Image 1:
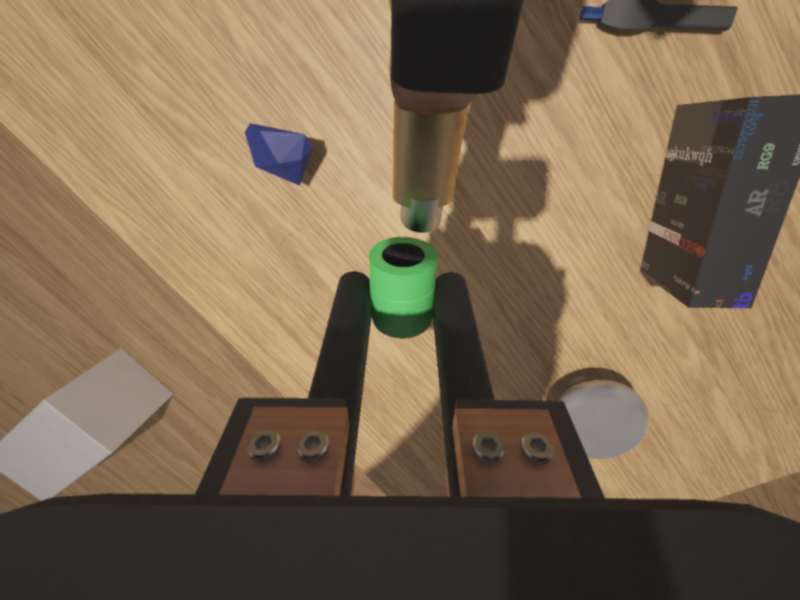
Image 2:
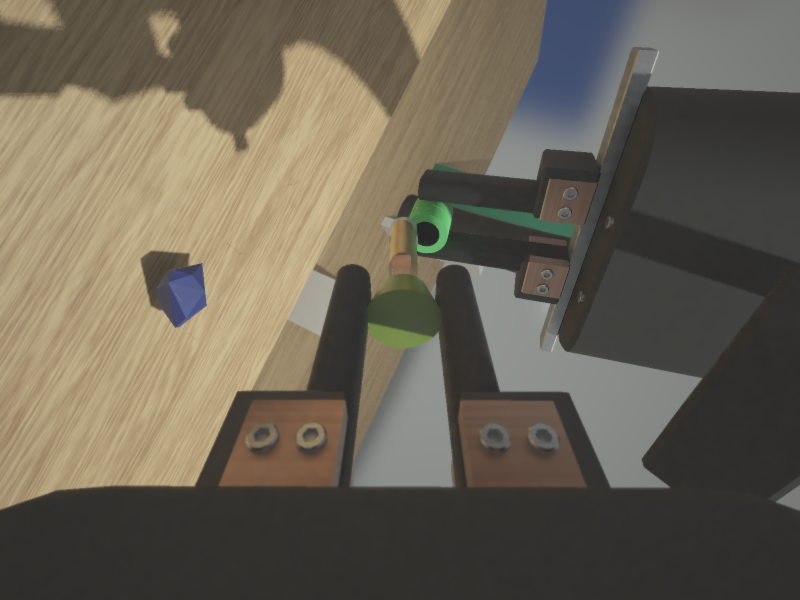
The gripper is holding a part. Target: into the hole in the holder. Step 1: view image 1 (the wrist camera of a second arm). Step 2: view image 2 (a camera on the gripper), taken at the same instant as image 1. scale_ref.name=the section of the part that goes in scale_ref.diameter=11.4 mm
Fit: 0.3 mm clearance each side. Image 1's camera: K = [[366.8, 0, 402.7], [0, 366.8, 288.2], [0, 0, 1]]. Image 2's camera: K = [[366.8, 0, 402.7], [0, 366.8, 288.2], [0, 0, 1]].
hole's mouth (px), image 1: [403, 254]
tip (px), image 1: [420, 219]
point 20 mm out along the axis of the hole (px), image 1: [404, 185]
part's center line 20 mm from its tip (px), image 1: [426, 155]
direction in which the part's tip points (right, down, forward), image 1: [-0.03, 0.63, 0.78]
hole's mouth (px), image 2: [425, 234]
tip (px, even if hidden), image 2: [403, 229]
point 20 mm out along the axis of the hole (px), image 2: [417, 259]
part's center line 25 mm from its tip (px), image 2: [403, 261]
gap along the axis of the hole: 6 mm
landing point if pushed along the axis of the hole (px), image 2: [406, 222]
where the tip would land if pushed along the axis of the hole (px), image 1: [419, 238]
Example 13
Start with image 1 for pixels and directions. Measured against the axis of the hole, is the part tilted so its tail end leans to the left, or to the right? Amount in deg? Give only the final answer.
1° right
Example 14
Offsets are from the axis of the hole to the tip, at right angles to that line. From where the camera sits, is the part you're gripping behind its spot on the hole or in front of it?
Behind
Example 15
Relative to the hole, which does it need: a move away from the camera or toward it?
toward
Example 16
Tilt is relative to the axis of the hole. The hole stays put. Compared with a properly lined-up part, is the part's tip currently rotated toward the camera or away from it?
The tip is rotated 11° away from the camera.
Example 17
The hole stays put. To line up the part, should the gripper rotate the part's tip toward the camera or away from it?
Rotate the tip 11° toward the camera.
